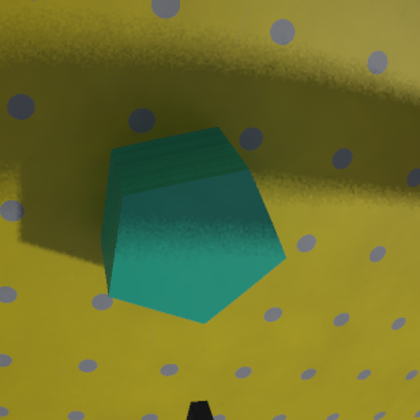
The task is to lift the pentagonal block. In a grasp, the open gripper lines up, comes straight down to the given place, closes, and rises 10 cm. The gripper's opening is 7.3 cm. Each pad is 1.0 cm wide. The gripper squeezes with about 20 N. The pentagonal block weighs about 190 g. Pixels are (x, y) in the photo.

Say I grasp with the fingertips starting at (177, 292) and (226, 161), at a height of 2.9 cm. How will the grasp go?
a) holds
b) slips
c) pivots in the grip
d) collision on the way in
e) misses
d
